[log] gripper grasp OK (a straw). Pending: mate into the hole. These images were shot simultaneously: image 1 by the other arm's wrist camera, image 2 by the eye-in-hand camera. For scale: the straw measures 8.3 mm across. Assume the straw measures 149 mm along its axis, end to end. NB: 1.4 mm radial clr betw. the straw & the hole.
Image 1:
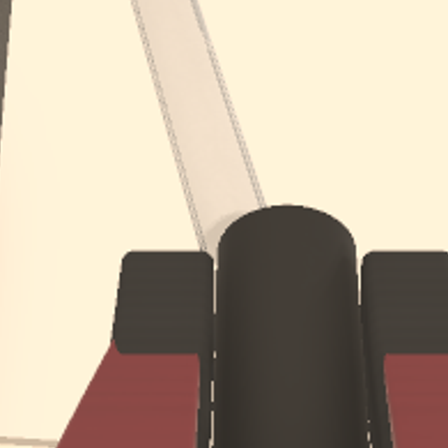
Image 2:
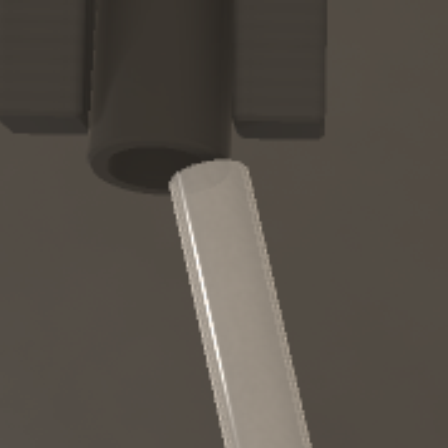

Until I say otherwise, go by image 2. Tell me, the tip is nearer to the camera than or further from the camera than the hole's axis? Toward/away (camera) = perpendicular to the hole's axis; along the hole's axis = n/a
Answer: nearer
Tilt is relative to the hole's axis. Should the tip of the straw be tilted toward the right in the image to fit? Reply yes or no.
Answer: yes
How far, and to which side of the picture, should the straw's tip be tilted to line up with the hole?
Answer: 14° to the right
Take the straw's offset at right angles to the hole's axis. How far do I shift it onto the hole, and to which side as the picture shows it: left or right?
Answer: 5.2 mm to the left
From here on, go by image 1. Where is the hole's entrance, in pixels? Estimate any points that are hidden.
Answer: (286, 250)
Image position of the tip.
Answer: (237, 238)
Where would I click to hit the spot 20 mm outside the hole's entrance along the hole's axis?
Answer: (283, 118)
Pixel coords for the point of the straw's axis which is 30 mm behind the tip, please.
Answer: (181, 58)
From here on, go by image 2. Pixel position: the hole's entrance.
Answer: (158, 168)
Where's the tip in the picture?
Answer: (209, 177)
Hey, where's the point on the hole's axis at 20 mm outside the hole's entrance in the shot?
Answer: (149, 351)
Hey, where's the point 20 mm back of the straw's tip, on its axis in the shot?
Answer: (248, 357)
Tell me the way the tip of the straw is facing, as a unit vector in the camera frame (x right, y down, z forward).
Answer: [-0.23, -0.94, 0.25]
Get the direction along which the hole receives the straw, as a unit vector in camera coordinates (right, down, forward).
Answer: [0.01, -0.96, 0.28]
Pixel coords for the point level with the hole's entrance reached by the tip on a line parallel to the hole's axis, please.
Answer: (209, 167)
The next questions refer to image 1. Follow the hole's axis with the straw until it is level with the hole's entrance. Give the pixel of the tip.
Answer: (237, 247)
